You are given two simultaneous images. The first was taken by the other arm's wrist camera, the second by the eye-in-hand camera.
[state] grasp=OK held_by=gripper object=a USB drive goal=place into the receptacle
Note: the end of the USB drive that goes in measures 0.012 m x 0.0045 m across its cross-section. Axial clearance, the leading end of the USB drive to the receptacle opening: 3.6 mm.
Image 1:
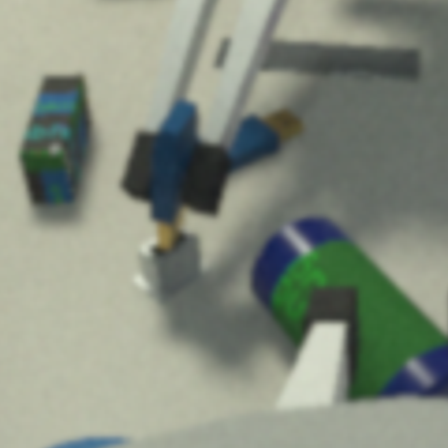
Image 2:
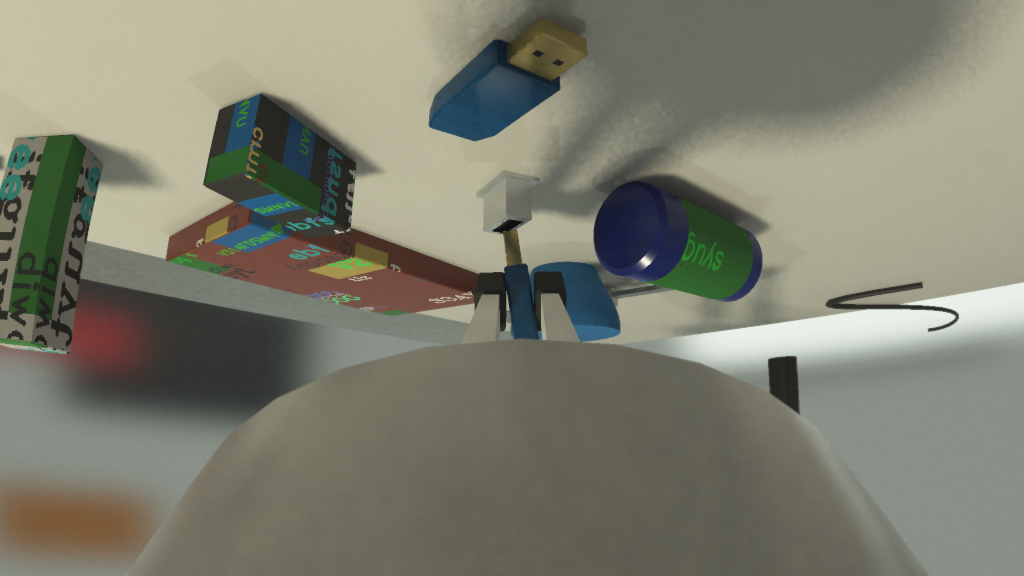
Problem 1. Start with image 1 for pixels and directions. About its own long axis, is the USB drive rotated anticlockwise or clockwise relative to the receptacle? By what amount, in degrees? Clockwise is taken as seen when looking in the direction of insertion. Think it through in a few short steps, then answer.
Across its tip, its midline runs from [163, 232] to [177, 236]
Matched to the receptacle, that would run from [165, 230] to [175, 238]
So it's rolled about 29° anticlockwise
So: Anticlockwise, 29°
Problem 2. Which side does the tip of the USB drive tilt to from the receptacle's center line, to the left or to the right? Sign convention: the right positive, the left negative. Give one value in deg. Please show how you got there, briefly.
Tip at [170, 234]
30 mm back along its center line: [175, 156]
If it were straight, that would be at [160, 153]
The difference has a component of 14.3 px to the right
At about 3.67 px/mm, that's 14.3 / 3.67 = 3.9 mm
Its tail end leans asin(3.9 / 30) = 7° that way, so its tip points to the left
So: -7
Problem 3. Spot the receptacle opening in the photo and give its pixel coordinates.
[168, 242]
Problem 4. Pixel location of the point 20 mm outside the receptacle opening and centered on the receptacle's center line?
[161, 191]
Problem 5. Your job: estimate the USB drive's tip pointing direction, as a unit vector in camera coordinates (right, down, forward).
[-0.20, 0.65, 0.74]
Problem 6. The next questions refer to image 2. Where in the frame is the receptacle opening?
[506, 226]
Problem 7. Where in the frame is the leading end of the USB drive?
[510, 237]
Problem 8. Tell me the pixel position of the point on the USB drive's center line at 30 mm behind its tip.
[524, 328]
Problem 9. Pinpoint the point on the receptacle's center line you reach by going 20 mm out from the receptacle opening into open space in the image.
[507, 286]
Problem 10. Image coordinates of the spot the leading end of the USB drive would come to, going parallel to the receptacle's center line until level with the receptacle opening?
[510, 226]
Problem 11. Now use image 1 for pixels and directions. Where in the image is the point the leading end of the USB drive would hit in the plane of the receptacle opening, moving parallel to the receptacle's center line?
[171, 243]
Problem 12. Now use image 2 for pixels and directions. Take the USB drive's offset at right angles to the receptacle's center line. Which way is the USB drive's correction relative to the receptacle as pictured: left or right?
Left
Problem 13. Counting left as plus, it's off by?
-1.1 mm
